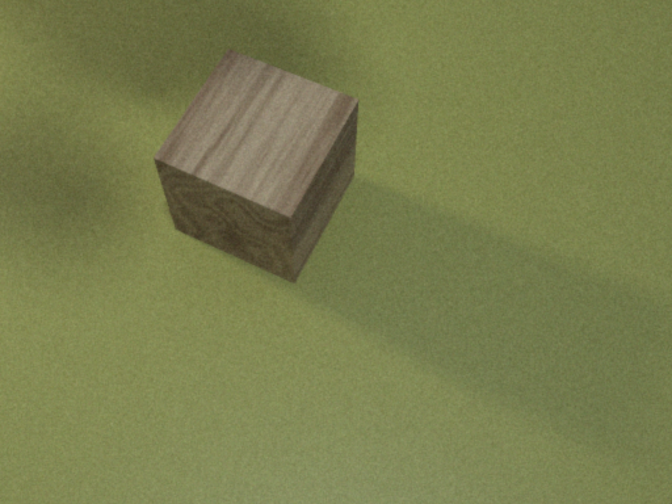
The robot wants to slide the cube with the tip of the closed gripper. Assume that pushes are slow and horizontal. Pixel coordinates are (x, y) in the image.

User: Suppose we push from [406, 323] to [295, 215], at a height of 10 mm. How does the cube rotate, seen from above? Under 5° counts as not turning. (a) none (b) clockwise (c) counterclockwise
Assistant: a
